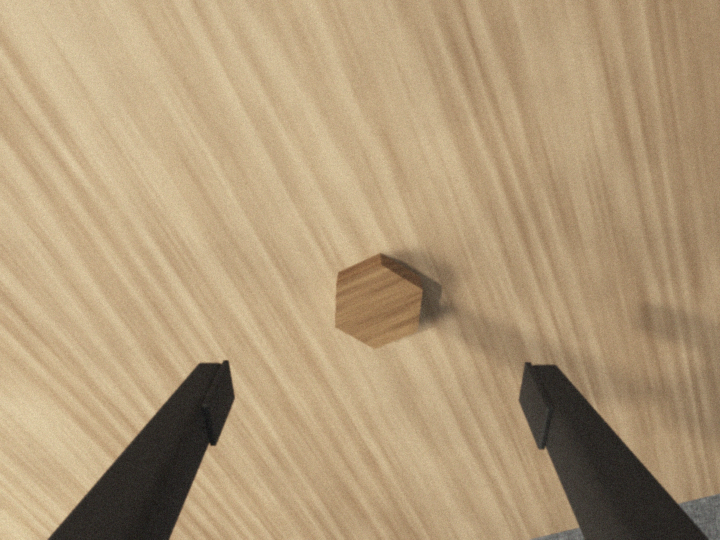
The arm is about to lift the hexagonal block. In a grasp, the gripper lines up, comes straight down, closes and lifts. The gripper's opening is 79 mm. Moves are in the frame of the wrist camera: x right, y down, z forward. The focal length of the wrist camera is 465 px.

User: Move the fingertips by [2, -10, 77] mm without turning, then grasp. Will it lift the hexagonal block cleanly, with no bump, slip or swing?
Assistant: No.

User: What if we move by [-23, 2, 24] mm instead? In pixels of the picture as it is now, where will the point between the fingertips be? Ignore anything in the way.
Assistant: [301, 369]

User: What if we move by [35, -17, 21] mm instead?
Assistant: [483, 310]

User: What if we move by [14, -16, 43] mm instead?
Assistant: [409, 307]

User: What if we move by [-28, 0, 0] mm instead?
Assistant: [272, 380]
